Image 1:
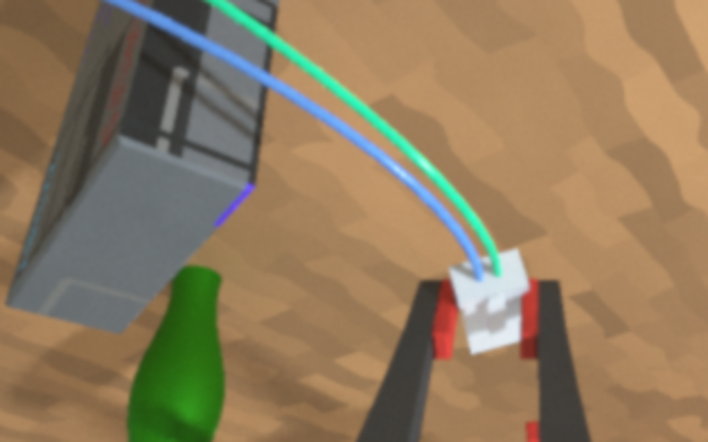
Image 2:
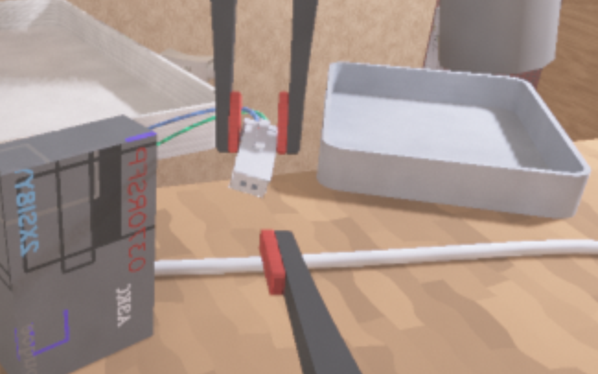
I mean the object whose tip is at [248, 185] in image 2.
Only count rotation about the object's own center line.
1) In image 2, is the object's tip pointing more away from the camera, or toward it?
toward
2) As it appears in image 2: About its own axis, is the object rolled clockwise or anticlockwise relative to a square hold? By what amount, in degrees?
clockwise, 17 degrees
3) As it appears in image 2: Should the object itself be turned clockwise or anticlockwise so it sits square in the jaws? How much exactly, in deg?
anticlockwise, 17 degrees
